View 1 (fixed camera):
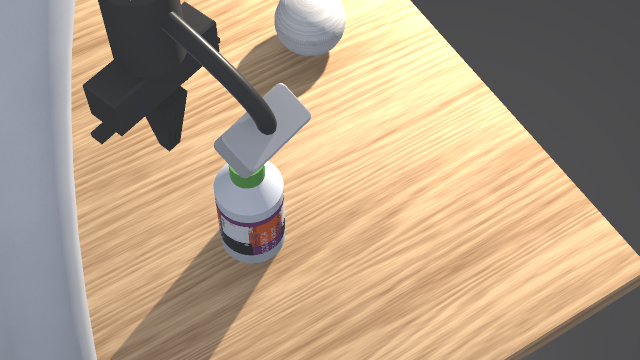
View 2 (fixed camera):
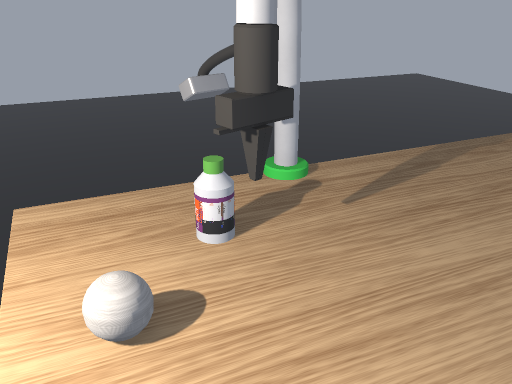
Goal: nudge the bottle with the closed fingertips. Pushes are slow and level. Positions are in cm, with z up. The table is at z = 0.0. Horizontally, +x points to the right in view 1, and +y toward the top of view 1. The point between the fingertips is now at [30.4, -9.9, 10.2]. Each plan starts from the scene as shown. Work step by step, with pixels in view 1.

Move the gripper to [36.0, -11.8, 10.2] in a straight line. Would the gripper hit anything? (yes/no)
Path of the gripper's tip: [170, 143] to [239, 164]
Height above the table: 10.2 cm to 10.2 cm
After 4.8 cm, a finger hits the bottle at [233, 151].
Answer: yes

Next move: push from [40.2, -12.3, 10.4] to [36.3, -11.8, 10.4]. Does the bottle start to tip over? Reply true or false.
Center of mass: [250, 206]
Path: [292, 168] to [242, 163]
The push is 10.4 cm up, and the edge of the base is 2.8 cm past the center of mass.
Tipping takes table friction over about 0.3, and most tables have more.
Answer: true
